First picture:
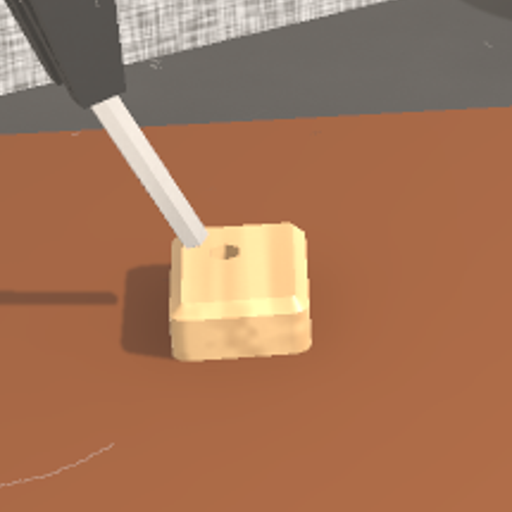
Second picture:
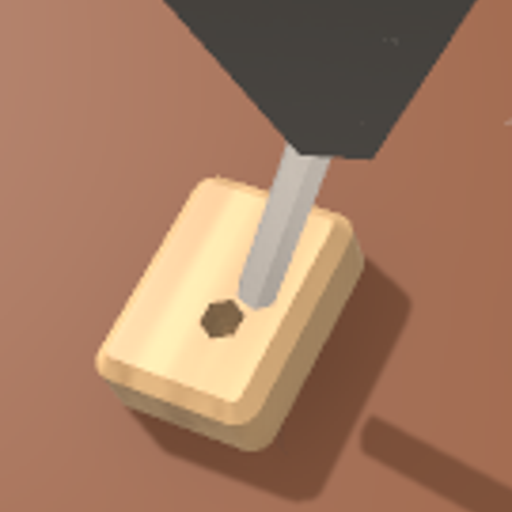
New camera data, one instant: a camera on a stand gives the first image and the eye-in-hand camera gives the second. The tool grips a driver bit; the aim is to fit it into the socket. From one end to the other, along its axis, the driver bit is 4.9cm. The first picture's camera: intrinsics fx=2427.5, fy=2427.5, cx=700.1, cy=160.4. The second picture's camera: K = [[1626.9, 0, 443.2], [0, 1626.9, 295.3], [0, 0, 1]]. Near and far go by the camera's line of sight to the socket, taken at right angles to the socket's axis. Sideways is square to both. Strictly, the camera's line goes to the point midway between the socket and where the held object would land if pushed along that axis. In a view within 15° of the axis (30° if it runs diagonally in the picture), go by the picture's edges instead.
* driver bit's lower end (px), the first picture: (195, 239)
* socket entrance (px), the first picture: (224, 252)
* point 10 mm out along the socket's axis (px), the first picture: (220, 190)
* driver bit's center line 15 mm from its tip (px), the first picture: (148, 167)
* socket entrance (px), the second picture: (222, 319)
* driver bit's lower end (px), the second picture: (256, 293)
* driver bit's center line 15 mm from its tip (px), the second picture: (288, 207)
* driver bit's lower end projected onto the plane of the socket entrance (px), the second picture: (265, 311)
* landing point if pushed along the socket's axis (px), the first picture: (197, 261)
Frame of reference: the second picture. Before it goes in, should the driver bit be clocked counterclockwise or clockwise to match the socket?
clockwise
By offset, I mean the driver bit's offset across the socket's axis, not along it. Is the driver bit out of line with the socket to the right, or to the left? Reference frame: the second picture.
right
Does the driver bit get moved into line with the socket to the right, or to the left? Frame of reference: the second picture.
left
